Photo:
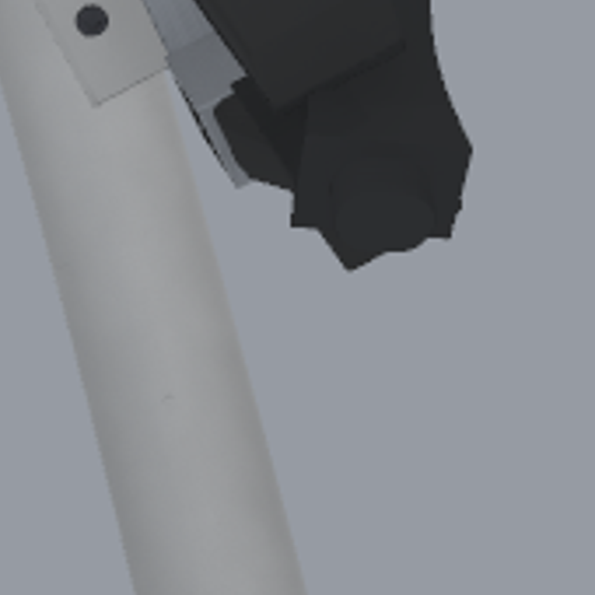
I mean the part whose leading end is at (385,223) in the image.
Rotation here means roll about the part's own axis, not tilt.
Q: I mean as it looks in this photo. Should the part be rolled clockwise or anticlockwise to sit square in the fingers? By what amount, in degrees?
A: 27 deg anticlockwise

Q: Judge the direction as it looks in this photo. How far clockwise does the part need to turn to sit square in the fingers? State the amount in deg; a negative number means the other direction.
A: -27
